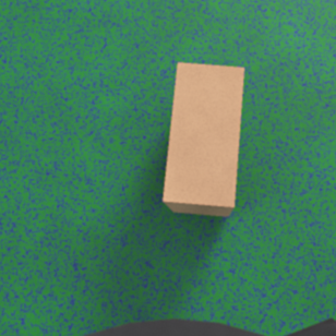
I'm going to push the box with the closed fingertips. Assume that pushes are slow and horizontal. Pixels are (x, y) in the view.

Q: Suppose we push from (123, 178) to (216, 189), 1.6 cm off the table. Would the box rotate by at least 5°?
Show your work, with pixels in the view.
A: In the view, it goes mostly right.
The center of mass is at (205, 146). Projected to the push's height, it's at (205, 152).
The push's line passes below the center of mass.
Pushing right, below the center of mass, turns it counterclockwise.
Answer: Yes
